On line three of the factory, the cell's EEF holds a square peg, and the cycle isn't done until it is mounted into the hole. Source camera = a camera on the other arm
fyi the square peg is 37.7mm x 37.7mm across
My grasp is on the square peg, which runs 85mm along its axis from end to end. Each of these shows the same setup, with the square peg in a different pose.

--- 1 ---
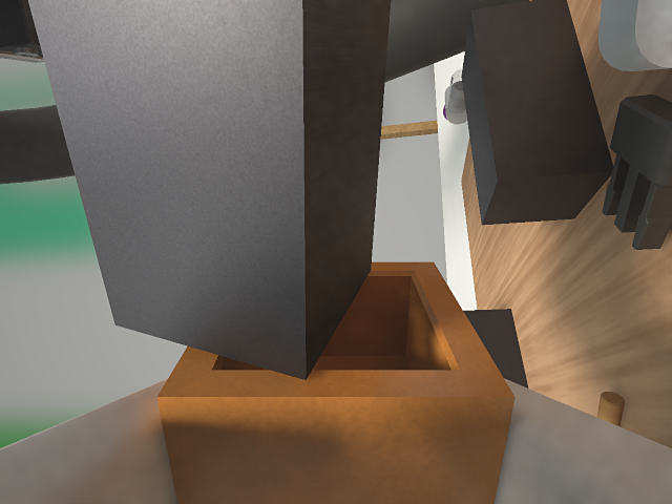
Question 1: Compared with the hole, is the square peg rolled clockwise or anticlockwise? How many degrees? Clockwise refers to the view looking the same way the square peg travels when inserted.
clockwise, 20 deg
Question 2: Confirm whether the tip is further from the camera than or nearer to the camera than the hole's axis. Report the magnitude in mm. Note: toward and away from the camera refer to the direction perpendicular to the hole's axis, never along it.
further, 3.0 mm
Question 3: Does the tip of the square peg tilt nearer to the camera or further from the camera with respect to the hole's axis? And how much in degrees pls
further, 6 deg
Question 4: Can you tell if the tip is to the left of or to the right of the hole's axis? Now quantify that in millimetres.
left, 15.7 mm
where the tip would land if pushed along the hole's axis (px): (259, 306)

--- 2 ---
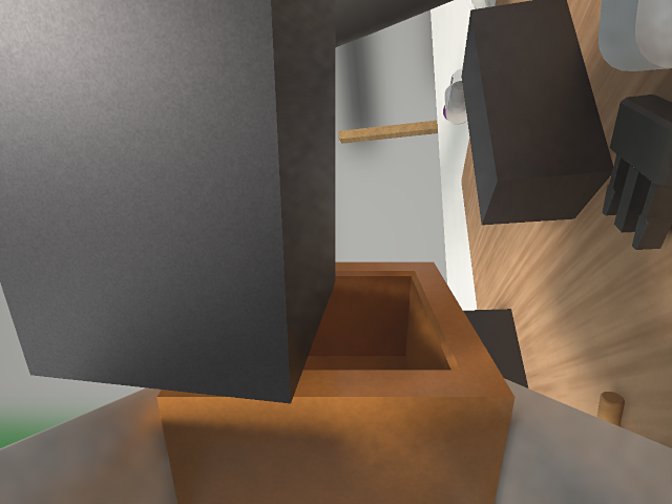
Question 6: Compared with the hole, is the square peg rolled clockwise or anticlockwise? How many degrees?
clockwise, 9 deg
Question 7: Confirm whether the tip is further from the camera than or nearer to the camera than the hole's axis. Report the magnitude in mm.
nearer, 7.5 mm
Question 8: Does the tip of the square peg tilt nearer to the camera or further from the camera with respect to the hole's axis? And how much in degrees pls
0 deg
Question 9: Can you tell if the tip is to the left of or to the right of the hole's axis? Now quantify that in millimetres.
left, 23.0 mm
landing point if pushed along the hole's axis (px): (217, 339)

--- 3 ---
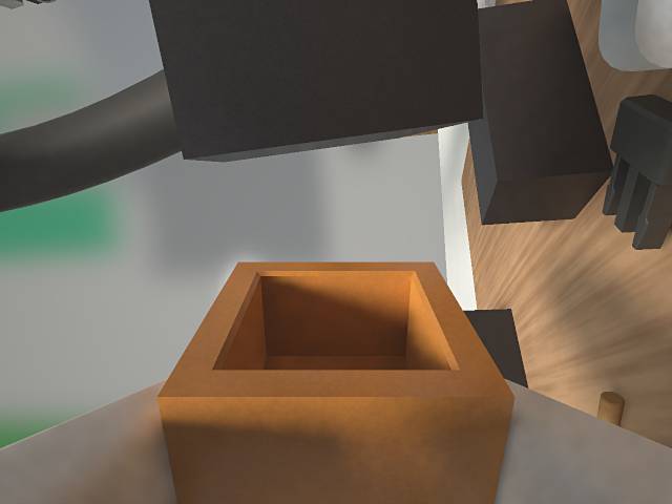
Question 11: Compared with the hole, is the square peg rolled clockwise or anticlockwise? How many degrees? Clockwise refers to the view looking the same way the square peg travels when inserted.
anticlockwise, 9 deg
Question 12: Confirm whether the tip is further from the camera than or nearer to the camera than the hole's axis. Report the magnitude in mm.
nearer, 3.8 mm
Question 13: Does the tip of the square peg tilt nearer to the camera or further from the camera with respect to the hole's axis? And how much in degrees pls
nearer, 8 deg
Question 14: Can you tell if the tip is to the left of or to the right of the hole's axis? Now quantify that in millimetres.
left, 2.3 mm
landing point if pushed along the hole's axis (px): (324, 318)

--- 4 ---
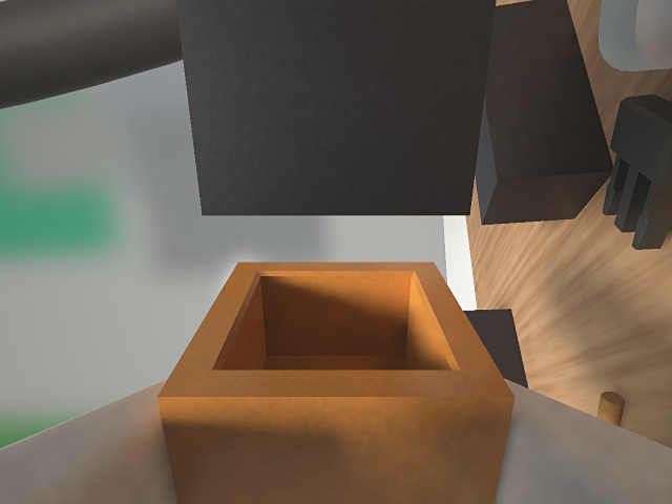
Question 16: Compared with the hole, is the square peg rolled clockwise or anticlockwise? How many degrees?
0 deg
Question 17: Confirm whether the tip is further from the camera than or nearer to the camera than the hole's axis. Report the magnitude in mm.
0.0 mm
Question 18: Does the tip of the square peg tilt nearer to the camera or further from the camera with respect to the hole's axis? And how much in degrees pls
0 deg
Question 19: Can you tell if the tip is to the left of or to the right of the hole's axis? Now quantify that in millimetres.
0.0 mm
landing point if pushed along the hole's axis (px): (336, 309)

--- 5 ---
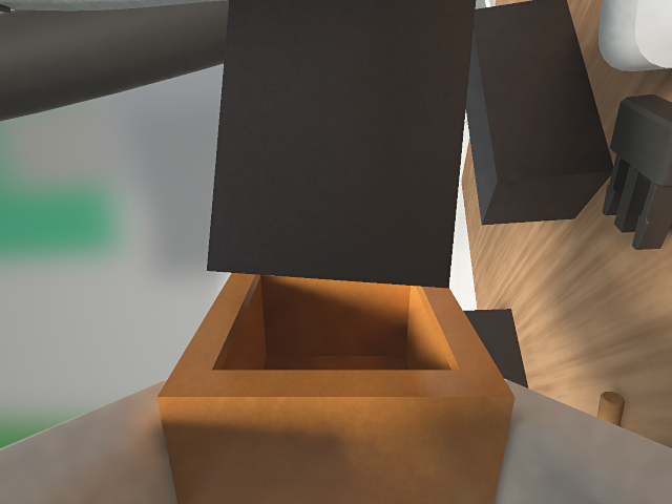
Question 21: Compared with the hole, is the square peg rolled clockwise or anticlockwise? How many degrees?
anticlockwise, 10 deg
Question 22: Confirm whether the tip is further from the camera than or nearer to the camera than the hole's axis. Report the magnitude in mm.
0.0 mm
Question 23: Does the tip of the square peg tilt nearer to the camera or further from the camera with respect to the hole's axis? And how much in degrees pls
nearer, 20 deg
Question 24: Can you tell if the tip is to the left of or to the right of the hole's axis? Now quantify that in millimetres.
left, 3.7 mm
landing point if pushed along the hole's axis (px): (318, 309)

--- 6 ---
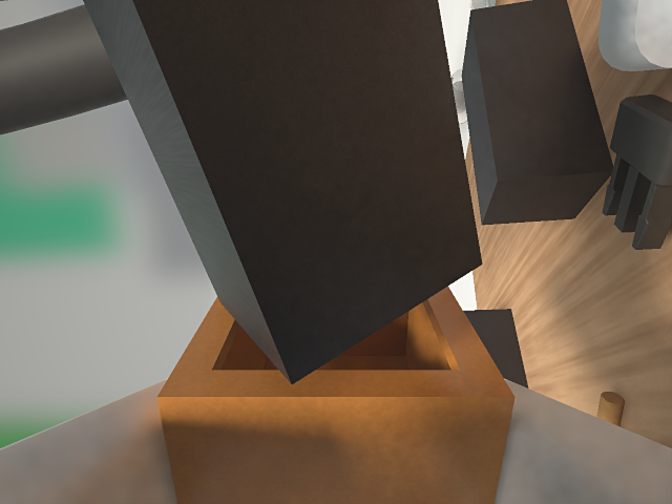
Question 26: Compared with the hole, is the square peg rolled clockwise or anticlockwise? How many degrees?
anticlockwise, 31 deg
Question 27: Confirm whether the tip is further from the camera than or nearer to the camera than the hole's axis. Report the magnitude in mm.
nearer, 3.6 mm
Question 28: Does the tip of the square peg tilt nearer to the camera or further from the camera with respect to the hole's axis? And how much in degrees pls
further, 1 deg
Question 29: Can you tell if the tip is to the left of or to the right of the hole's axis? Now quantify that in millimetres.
right, 0.2 mm
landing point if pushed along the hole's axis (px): (336, 318)

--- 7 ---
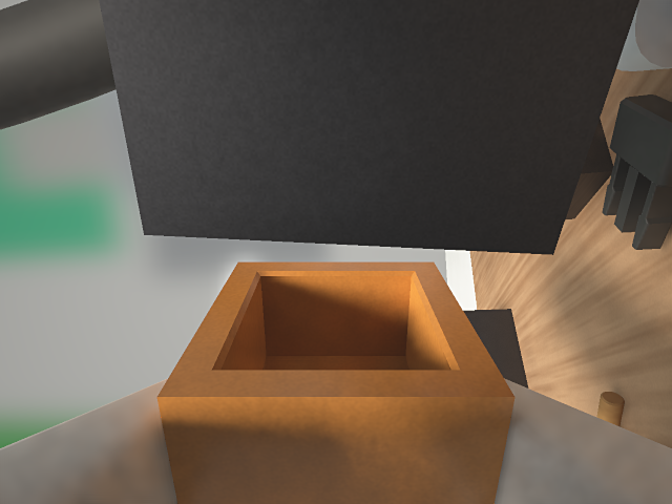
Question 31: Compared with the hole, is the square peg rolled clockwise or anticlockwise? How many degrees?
clockwise, 1 deg
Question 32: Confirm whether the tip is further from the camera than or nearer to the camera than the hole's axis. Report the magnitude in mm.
nearer, 20.1 mm
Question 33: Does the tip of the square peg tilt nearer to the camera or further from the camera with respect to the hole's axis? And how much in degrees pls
further, 7 deg
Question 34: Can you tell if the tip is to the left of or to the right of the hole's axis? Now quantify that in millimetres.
right, 1.8 mm
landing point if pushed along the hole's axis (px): (345, 370)

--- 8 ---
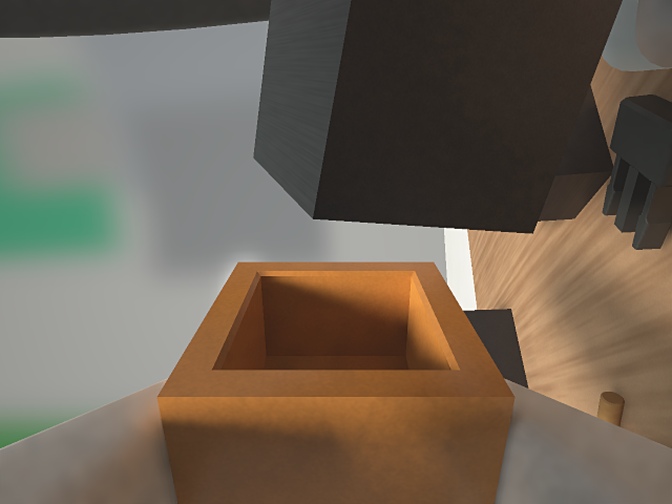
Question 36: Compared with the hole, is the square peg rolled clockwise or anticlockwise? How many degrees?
anticlockwise, 22 deg
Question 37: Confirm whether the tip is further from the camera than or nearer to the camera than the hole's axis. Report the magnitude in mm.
nearer, 1.5 mm
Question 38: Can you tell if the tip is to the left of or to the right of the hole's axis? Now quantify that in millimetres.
right, 7.6 mm
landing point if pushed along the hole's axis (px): (372, 314)
